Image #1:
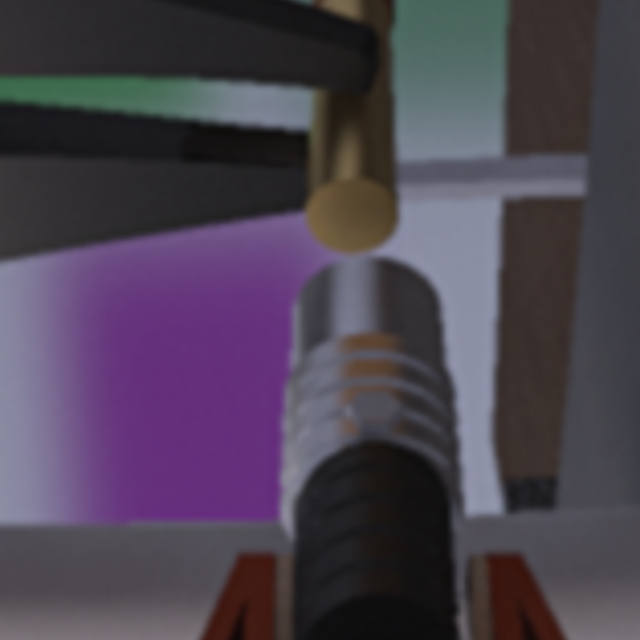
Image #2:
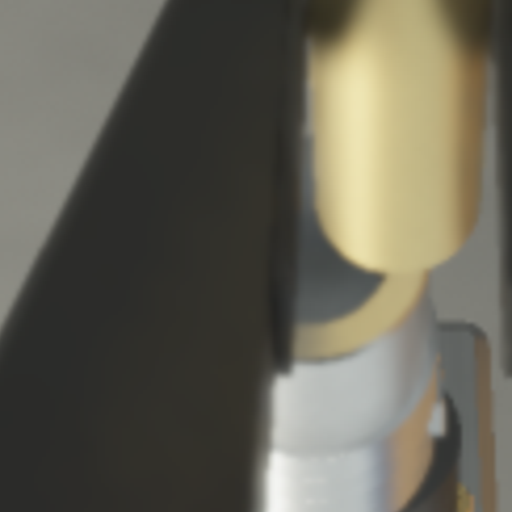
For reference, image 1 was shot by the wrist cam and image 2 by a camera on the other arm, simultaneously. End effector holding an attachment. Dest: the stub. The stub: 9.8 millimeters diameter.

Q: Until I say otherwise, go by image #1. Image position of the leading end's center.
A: [368, 313]
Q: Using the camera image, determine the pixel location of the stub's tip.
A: [352, 216]
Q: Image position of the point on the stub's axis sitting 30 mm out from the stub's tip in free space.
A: [351, 405]
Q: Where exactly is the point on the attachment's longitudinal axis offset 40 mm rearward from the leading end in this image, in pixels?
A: [375, 612]
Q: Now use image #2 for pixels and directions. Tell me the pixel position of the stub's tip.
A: [399, 194]
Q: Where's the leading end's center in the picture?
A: [310, 245]
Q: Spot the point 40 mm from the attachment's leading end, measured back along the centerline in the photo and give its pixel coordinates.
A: [322, 489]
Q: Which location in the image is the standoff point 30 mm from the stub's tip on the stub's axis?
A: [397, 406]
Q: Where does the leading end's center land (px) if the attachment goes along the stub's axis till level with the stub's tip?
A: [306, 170]
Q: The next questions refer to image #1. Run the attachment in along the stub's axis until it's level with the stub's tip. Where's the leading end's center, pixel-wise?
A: [367, 258]
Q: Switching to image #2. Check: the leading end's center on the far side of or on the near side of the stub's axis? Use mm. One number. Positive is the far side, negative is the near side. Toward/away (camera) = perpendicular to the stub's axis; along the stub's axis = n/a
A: 1.8
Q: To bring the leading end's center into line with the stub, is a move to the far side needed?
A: no
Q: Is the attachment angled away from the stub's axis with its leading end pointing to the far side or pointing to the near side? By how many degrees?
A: near side, 0.7 degrees
